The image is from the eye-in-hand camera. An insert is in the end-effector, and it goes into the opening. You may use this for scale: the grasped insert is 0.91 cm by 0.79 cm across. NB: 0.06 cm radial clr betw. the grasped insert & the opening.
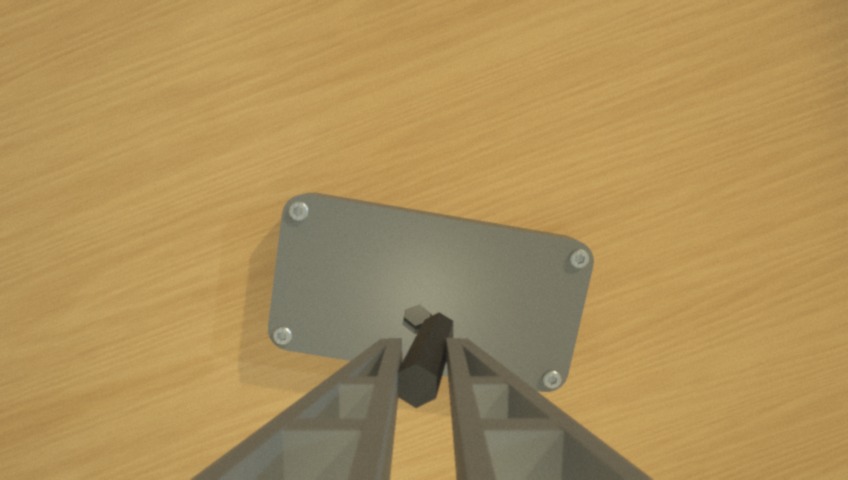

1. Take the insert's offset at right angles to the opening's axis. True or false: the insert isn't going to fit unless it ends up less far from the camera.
False
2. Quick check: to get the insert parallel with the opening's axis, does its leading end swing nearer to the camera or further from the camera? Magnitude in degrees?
2 degrees nearer
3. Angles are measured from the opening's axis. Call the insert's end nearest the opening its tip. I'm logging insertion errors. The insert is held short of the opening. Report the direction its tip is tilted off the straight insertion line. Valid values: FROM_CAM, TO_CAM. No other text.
FROM_CAM
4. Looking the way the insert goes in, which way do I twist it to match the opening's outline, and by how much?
Clockwise, 10°
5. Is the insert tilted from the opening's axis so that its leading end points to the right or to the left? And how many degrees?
8 degrees right
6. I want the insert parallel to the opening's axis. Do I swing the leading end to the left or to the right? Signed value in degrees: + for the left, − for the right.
8
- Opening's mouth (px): [417, 319]
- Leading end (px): [438, 328]
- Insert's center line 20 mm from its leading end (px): [429, 353]
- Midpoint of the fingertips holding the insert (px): [424, 349]
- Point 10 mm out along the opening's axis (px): [416, 329]
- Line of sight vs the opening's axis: 18 degrees
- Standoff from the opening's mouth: 30 mm
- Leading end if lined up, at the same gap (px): [415, 353]
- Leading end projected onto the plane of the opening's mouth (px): [436, 298]
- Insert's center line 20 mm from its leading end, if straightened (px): [441, 357]
